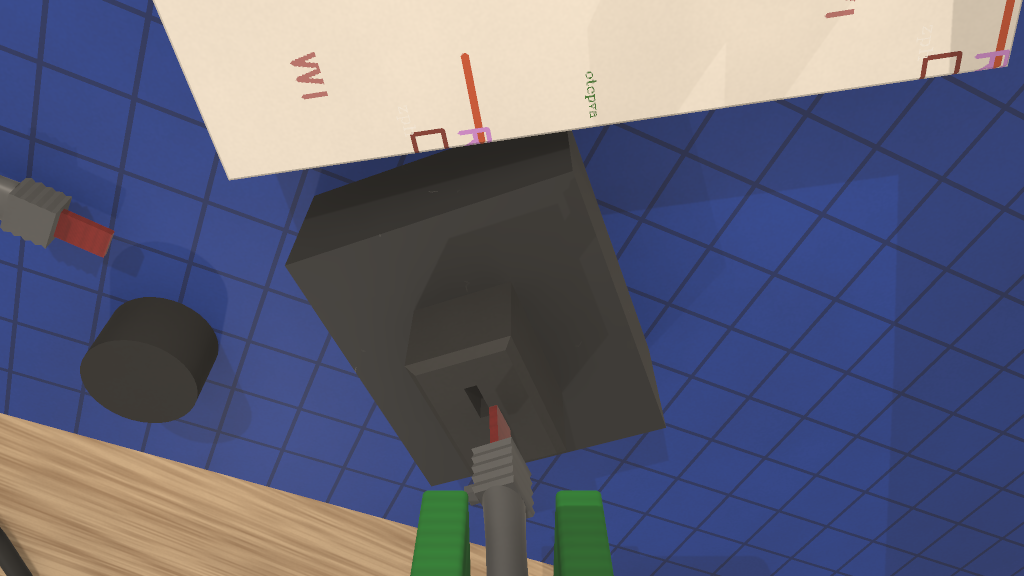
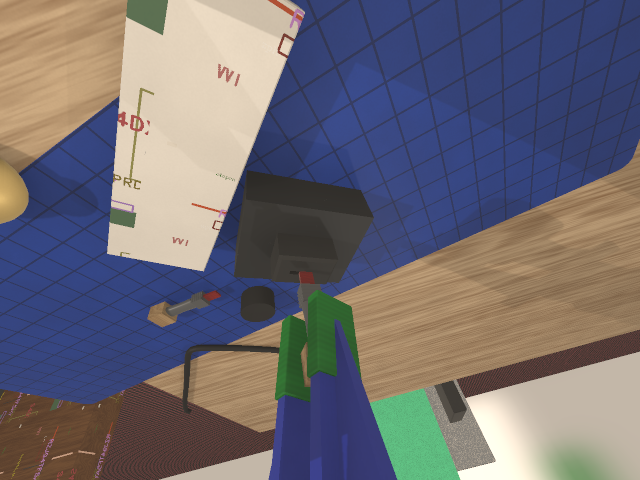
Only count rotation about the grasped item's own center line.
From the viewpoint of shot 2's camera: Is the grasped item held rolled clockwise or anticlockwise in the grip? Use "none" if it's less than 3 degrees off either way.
Anticlockwise
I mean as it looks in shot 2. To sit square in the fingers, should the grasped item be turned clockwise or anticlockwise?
Clockwise
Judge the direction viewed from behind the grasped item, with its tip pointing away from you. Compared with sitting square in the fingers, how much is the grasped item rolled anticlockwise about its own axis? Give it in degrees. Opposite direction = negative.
20.5
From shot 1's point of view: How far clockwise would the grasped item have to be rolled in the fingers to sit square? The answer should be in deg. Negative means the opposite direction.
20.5
